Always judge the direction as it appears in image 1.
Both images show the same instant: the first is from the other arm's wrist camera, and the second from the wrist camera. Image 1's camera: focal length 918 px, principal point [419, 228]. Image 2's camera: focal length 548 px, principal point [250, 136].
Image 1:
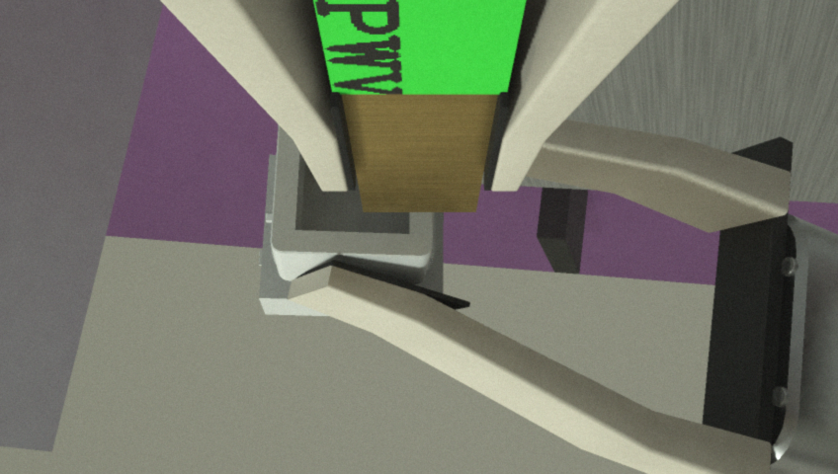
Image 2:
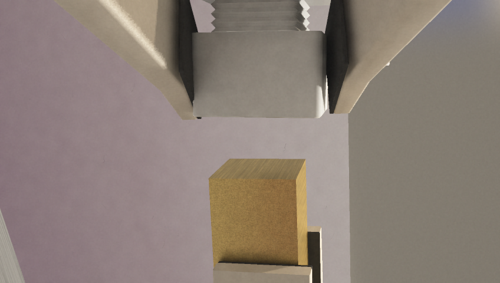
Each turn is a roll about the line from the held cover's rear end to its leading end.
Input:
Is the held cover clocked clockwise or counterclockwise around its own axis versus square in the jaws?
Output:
counterclockwise
